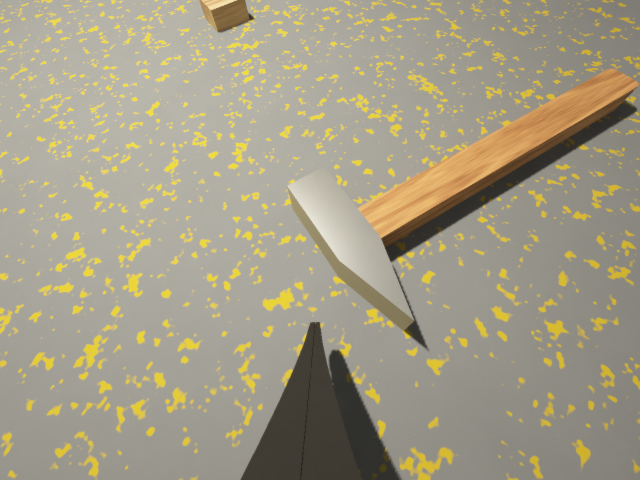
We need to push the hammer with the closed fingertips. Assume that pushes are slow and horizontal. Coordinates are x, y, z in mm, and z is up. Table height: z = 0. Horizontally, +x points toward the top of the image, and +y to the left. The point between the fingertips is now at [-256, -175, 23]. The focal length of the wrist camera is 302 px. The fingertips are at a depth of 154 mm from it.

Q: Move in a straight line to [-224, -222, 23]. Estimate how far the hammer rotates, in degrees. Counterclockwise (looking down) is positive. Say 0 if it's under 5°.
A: 19
